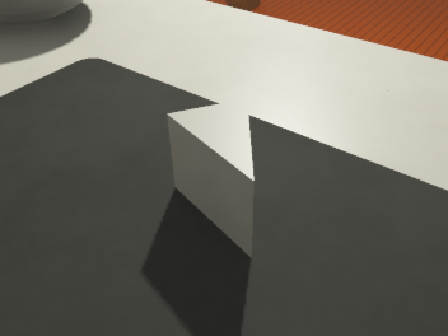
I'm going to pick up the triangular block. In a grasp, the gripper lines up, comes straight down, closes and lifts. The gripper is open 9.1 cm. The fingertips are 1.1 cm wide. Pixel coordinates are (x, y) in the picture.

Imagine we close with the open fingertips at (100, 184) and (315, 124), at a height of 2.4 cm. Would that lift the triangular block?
Yes
